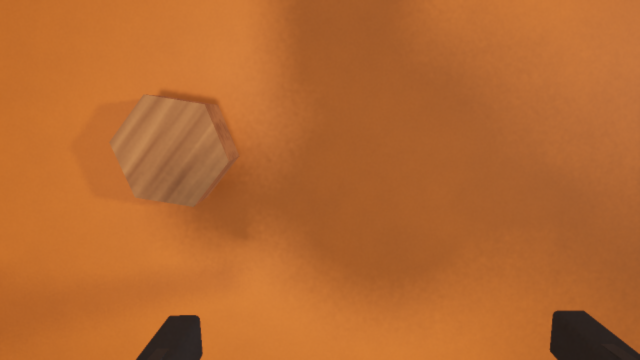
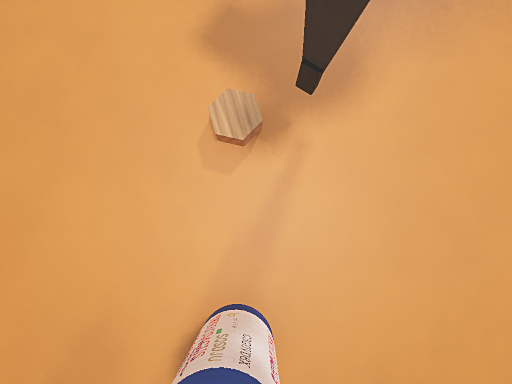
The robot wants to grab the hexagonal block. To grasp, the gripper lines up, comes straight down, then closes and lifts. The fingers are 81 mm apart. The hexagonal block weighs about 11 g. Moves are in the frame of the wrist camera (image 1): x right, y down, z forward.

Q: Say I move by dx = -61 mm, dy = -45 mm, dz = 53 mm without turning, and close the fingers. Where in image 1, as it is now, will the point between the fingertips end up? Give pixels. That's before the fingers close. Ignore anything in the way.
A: (187, 154)

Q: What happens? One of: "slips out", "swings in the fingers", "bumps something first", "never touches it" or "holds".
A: holds
